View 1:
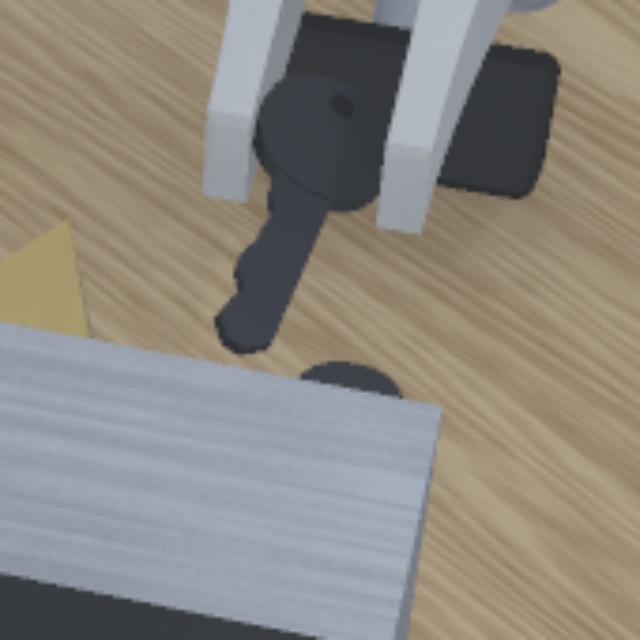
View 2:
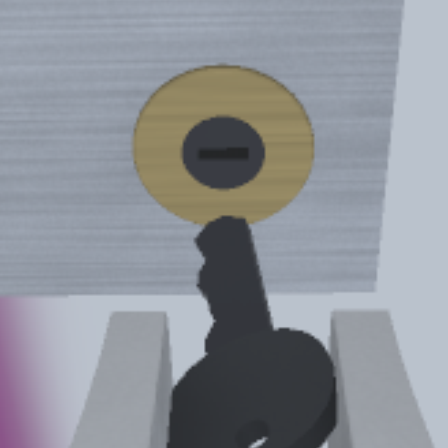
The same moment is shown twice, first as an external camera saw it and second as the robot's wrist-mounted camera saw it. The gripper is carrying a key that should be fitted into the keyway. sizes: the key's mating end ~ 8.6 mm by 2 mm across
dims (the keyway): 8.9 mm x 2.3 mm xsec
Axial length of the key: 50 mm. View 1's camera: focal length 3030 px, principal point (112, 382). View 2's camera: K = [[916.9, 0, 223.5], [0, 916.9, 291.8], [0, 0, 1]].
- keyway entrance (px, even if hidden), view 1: (186, 507)
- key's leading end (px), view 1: (233, 347)
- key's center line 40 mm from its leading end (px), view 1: (324, 140)
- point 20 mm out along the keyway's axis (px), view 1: (220, 379)
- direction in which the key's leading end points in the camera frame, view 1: [-0.34, 0.72, -0.61]
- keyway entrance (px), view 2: (223, 153)
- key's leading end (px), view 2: (218, 224)
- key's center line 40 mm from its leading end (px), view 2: (251, 407)
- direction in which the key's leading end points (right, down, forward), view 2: [-0.10, -0.57, 0.82]
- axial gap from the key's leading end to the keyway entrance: 29 mm
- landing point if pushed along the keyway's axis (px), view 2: (221, 128)
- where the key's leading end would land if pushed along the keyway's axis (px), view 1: (184, 529)
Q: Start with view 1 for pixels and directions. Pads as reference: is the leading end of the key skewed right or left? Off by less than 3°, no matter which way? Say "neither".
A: left
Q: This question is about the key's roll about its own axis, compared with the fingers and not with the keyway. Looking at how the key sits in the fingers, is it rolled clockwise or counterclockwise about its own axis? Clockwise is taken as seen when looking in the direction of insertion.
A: counterclockwise
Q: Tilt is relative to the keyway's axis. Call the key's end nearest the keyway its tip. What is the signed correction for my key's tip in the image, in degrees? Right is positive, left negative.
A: 7°
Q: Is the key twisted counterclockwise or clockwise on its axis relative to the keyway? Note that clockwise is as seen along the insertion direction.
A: counterclockwise
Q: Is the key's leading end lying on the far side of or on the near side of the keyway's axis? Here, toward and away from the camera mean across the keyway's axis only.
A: far side
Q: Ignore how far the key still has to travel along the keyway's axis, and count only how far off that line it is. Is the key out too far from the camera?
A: Yes
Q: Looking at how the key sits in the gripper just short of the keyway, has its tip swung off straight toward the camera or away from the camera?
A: Its tip has swung 3° toward the camera.
